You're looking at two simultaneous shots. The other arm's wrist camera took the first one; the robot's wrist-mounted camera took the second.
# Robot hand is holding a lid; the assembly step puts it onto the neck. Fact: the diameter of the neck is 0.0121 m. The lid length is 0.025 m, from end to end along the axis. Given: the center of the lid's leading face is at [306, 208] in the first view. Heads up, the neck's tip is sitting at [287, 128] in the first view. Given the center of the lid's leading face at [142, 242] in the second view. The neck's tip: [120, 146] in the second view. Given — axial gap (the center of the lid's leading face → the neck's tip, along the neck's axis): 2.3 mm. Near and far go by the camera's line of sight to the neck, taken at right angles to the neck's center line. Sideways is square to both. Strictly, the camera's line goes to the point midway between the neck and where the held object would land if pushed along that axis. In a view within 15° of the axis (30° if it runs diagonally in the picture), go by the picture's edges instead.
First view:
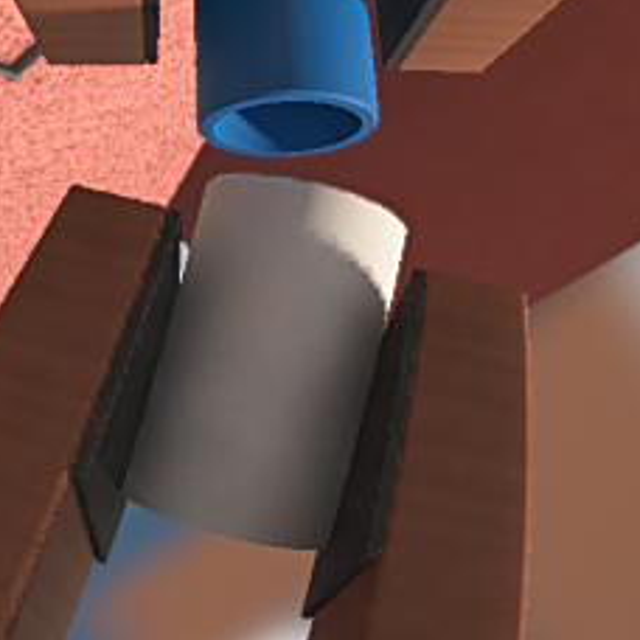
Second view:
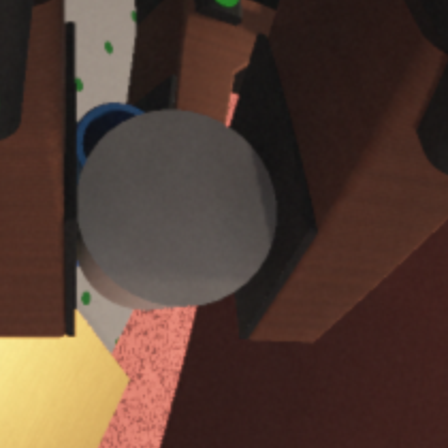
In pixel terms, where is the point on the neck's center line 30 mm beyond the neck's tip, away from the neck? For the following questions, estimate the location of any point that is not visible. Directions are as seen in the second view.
[248, 57]

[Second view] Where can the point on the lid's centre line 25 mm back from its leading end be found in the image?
[178, 205]

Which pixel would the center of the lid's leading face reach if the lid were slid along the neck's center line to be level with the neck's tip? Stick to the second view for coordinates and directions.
[135, 244]

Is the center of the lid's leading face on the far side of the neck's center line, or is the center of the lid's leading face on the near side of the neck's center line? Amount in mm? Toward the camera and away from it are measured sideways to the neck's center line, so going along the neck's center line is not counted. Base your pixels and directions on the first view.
far side, 12.6 mm

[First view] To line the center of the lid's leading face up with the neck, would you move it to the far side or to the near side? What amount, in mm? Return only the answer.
near side, 12.6 mm

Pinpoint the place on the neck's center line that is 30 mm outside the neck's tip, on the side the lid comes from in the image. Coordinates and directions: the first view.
[297, 598]

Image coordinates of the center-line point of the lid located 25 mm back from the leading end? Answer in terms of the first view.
[225, 516]

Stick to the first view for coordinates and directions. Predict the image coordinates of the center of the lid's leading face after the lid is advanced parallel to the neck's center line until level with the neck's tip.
[304, 181]

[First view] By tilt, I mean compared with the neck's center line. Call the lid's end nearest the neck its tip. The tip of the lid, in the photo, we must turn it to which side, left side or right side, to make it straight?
left

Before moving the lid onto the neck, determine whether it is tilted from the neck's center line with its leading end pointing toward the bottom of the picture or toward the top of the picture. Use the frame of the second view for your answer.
down
